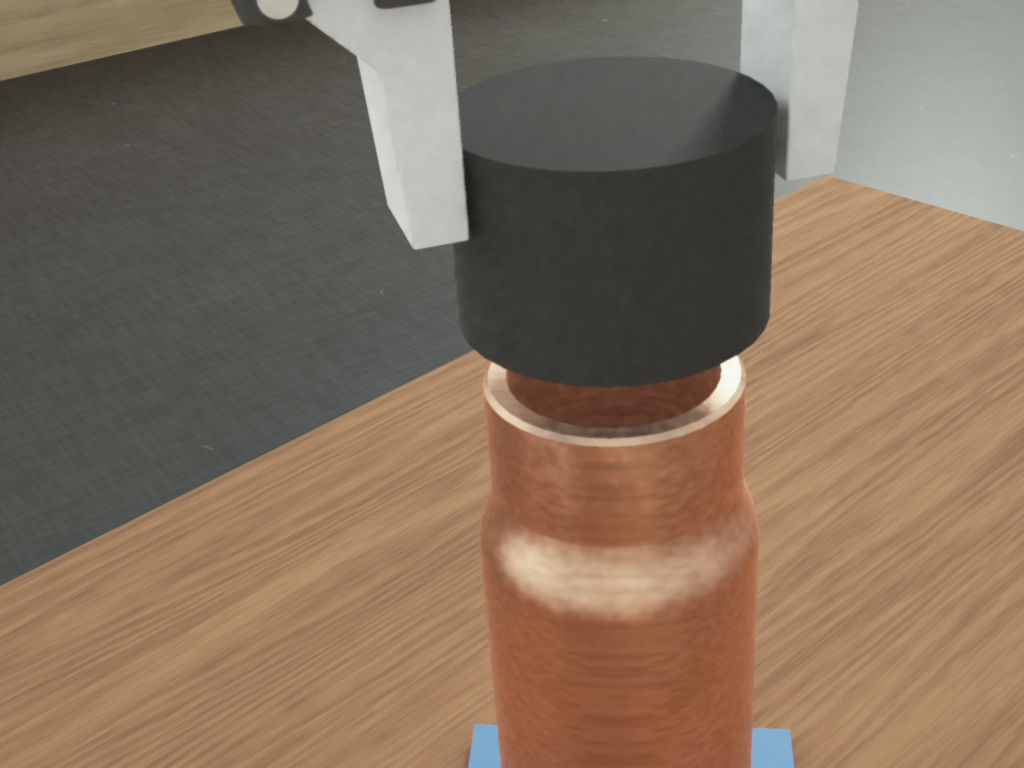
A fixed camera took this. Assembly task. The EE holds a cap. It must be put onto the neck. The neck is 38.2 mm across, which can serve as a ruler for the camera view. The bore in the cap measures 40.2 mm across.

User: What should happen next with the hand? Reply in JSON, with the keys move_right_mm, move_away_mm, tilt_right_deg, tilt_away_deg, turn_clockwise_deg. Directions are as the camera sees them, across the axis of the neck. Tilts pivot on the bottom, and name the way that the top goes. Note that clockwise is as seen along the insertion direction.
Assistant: {"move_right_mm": -0.2, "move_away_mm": -0.3, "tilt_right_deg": 0, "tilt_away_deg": 0, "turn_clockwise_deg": 0}
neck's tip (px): (613, 370)
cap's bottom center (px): (613, 309)
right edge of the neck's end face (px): (740, 366)
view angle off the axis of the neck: 60°
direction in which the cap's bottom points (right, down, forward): [0.06, 0.86, 0.51]
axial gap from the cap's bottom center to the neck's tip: 10 mm
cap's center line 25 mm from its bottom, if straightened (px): (608, 142)
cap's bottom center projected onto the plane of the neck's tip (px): (614, 369)
